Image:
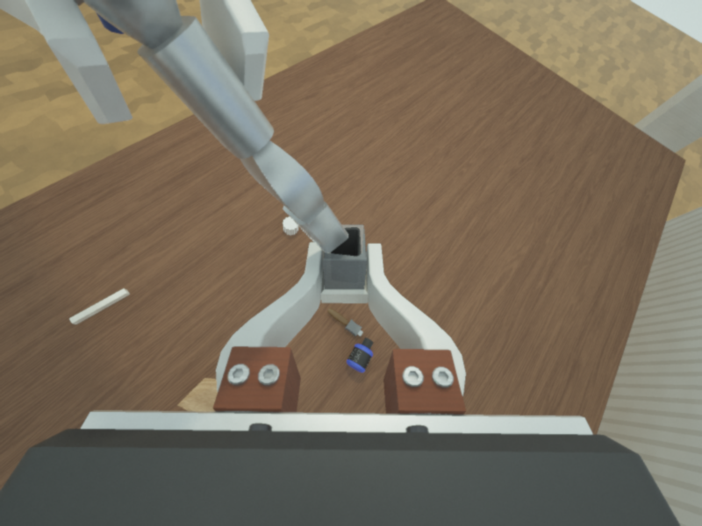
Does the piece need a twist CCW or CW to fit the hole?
It needs a 37° twist CW.

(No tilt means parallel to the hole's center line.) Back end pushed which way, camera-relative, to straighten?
Away from the camera.

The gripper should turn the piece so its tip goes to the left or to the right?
So the tip goes to the left.

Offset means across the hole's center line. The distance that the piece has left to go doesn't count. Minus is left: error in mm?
-6.4 mm
